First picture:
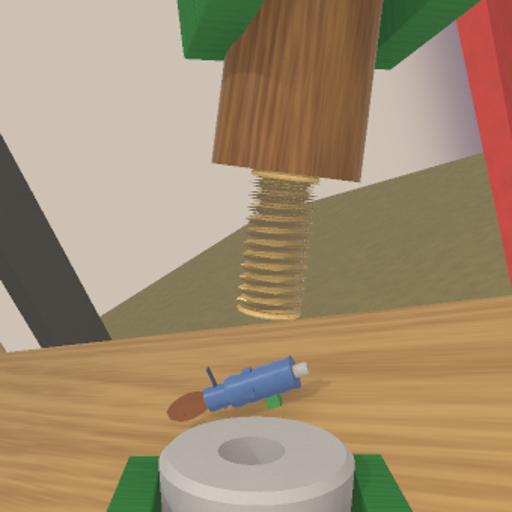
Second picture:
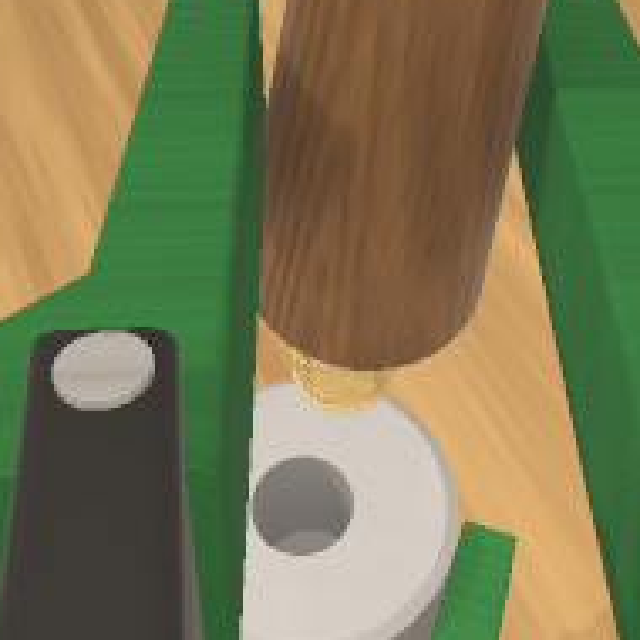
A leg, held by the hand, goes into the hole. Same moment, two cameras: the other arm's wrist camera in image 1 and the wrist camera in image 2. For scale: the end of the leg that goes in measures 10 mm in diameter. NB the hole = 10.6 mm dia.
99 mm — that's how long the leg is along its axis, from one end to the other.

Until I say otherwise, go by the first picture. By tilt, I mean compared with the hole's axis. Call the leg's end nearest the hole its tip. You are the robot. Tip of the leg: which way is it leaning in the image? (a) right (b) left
b

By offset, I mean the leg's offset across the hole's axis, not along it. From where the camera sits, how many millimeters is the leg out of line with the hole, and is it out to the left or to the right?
2 mm, to the right

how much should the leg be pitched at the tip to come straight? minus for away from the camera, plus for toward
-2°

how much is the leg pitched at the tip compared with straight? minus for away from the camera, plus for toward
+2°

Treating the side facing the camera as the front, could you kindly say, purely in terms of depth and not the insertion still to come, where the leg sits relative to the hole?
Behind it

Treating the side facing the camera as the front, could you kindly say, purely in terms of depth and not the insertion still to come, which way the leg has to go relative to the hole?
Toward the front
